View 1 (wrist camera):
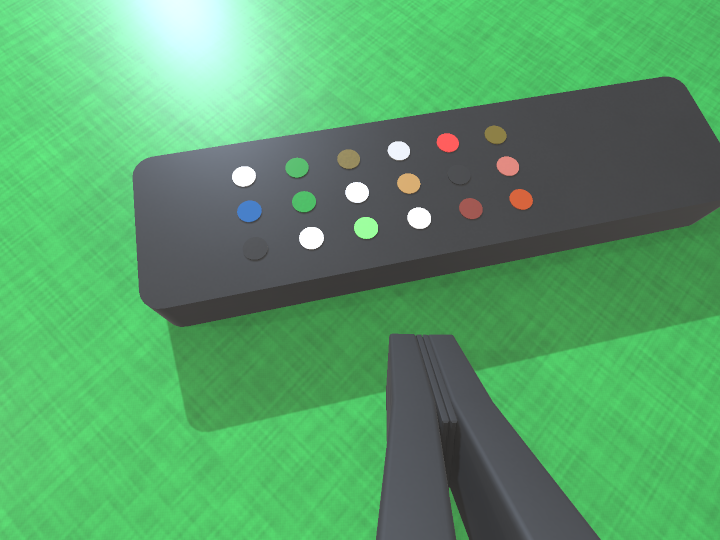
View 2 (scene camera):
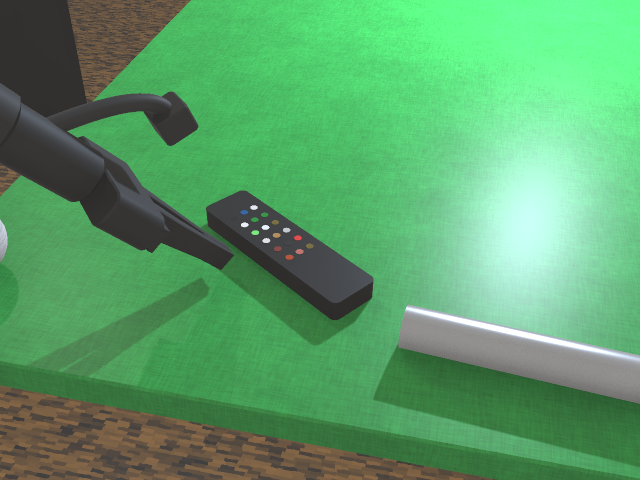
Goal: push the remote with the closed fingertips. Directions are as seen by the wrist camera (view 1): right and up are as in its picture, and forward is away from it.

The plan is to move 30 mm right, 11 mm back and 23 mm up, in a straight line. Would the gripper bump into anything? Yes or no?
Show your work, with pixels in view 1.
Path of the gripper's tip: [419, 364] to [548, 279]
Height above the table: 16 mm to 35 mm
Nothing is in the way.
Answer: No

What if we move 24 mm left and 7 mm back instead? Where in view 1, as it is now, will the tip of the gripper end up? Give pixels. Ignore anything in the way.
[328, 369]

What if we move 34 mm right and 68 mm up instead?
[547, 110]
